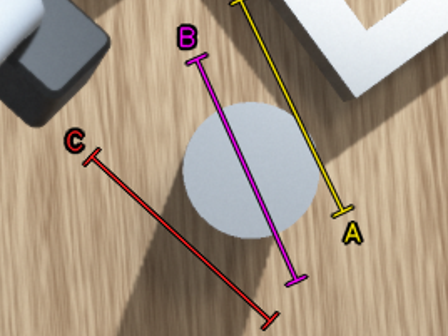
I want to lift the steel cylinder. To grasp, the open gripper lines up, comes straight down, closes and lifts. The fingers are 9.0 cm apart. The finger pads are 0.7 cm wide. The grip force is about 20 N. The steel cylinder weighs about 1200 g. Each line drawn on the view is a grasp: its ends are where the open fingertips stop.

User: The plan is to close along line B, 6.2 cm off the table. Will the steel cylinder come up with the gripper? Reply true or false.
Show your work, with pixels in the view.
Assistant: Open fingertips: (196, 59) and (296, 280)
Way in: clear.
The fingers overlap it by 2.7 cm from their tips.
Width at the pads: 4.7 cm
Once gripped, the pads press on it head-on.
Weight: about 1200 g
Center of mass: (244, 169), 0.0 cm horizontally from the middle of where it's gripped
The pads can hold that.
Answer: true
